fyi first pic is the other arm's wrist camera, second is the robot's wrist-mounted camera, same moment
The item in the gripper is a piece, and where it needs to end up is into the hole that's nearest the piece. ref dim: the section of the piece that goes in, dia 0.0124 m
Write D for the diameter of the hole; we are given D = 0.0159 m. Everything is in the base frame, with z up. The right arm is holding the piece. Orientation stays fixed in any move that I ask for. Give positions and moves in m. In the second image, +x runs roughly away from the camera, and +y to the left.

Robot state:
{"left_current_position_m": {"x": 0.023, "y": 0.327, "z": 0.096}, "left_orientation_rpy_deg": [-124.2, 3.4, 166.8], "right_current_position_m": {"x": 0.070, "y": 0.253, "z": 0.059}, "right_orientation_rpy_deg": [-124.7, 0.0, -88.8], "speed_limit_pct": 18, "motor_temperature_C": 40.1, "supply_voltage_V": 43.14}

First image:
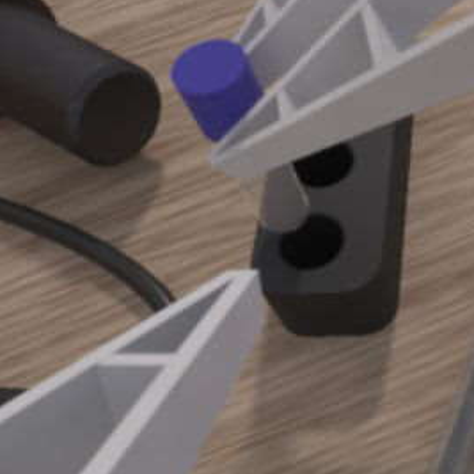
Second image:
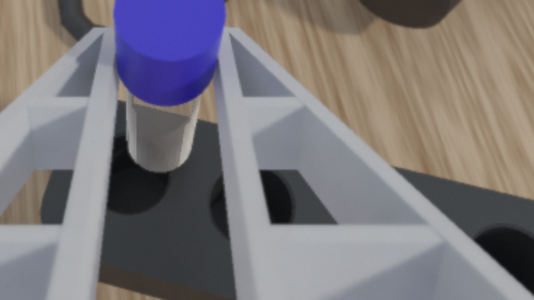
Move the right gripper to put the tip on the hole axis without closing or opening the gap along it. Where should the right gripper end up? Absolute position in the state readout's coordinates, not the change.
{"x": 0.066, "y": 0.259, "z": 0.059}

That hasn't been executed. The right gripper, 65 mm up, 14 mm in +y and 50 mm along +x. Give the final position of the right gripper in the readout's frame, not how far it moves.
{"x": 0.120, "y": 0.267, "z": 0.124}
